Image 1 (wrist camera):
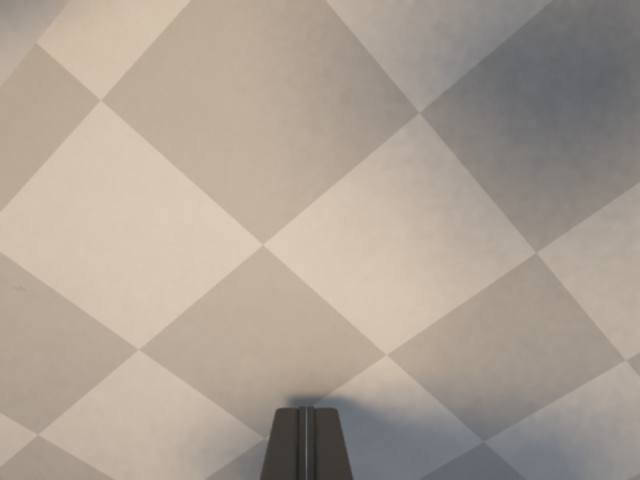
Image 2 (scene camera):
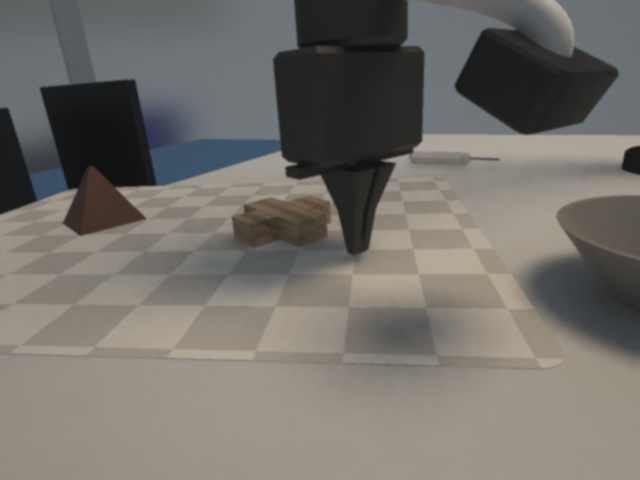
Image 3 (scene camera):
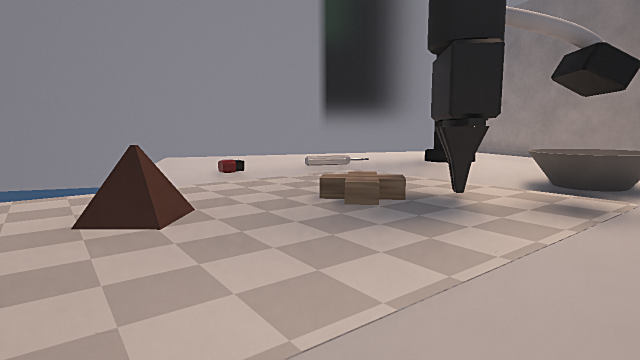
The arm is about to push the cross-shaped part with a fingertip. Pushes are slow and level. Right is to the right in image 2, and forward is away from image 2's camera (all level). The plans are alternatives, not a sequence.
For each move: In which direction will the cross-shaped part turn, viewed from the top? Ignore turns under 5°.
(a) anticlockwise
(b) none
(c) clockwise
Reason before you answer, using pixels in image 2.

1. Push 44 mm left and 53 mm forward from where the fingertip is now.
Center of mass: [283, 219]
Path: [358, 251] to [295, 228]
The line of the push goes through the center of mass.
That leaves almost no lever to turn it.
Answer: b

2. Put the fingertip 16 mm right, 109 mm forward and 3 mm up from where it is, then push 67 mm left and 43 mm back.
Center of mass: [283, 219]
Path: [365, 200] to [287, 220]
The line of the push goes through the center of mass.
That leaves almost no lever to turn it.
Answer: b

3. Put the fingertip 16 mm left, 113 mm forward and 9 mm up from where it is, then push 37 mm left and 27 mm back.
Center of mass: [283, 219]
Path: [329, 195] to [285, 205]
Looking along the push, its line passes 17 mm right of the center of mass.
Pushing on the right turns it counterclockwise.
Answer: a

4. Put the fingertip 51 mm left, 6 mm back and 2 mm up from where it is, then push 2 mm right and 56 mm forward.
Center of mass: [283, 219]
Path: [277, 257] to [288, 228]
Looking along the push, its line passes 5 mm right of the center of mass.
Pushing on the right turns it counterclockwise.
Answer: a

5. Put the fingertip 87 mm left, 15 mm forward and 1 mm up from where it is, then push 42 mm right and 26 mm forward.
Center of mass: [283, 219]
Path: [228, 248] to [291, 232]
Looking along the push, its line passes 23 mm right of the center of mass.
Pushing on the right turns it counterclockwise.
Answer: a

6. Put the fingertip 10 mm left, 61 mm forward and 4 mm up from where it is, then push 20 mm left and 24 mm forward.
Center of mass: [283, 219]
Path: [338, 217] to [313, 210]
Looking along the push, its line passes 31 mm right of the center of mass.
Pushing on the right turns it counterclockwise.
Answer: a
